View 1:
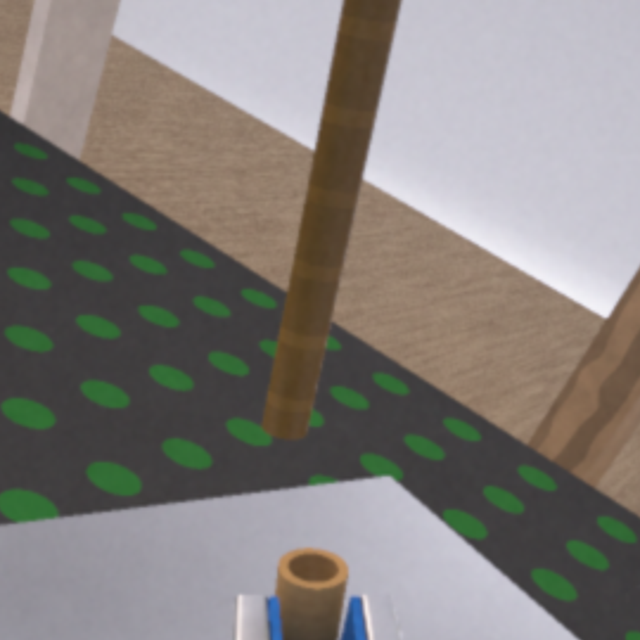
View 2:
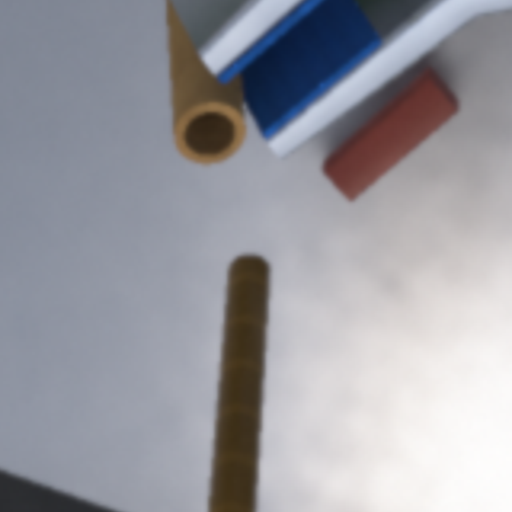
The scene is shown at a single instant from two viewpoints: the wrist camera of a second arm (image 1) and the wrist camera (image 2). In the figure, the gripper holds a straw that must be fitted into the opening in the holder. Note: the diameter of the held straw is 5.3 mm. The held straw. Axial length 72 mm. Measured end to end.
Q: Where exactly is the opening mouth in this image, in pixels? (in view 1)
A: (313, 567)
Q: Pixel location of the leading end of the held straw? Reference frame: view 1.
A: (284, 429)
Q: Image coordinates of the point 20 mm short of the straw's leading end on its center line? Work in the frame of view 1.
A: (321, 249)
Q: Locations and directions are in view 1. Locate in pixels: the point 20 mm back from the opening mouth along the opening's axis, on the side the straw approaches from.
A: (332, 425)
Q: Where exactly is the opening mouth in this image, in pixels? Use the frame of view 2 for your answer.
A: (209, 134)
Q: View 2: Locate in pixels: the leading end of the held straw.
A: (249, 271)
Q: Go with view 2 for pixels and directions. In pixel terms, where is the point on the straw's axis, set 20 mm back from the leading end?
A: (240, 390)
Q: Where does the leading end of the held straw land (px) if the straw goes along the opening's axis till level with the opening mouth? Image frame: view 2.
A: (239, 160)
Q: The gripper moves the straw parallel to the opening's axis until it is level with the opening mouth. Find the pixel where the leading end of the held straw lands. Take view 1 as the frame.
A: (270, 571)
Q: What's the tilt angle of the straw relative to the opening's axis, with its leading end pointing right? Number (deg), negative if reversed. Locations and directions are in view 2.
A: +6.3
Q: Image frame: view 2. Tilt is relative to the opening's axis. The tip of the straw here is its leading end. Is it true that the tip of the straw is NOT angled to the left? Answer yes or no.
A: yes
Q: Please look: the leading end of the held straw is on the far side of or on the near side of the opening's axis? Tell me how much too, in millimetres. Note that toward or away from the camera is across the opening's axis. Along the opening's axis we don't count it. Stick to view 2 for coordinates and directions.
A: 4.6 mm to the far side
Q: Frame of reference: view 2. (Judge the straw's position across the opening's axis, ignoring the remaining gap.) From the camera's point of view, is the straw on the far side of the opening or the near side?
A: The far side
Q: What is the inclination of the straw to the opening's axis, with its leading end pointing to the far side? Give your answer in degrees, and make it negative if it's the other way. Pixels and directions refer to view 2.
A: +3.7
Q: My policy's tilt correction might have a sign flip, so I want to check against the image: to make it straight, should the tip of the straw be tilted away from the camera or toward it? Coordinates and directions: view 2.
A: The tip should be tilted toward the camera.
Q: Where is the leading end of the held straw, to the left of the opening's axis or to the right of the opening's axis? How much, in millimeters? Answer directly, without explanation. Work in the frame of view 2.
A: 3.4 mm right
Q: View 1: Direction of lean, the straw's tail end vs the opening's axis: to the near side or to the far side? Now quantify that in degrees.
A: 4.8° to the far side
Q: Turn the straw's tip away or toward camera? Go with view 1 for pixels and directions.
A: away
